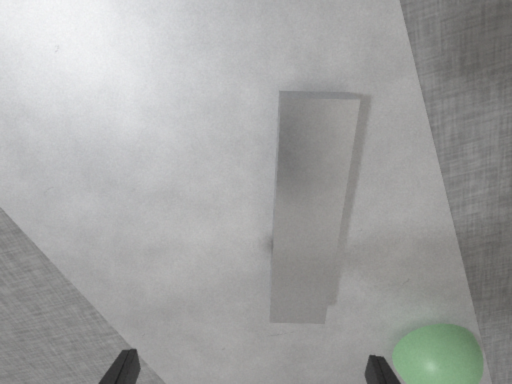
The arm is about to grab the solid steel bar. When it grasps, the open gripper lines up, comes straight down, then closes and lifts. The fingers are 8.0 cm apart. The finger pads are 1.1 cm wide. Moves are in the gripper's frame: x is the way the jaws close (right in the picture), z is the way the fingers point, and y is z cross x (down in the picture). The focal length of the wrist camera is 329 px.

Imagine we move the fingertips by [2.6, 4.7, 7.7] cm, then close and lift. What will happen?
It swings in the fingers, since they grip too far from its center of mass.

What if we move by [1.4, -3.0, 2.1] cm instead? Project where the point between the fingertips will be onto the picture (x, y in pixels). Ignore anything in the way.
[293, 256]

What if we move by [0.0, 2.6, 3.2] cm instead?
[253, 337]

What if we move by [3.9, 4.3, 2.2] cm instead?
[335, 382]

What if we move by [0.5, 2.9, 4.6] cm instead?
[264, 318]

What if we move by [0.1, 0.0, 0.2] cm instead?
[256, 355]

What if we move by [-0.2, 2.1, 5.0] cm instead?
[250, 298]
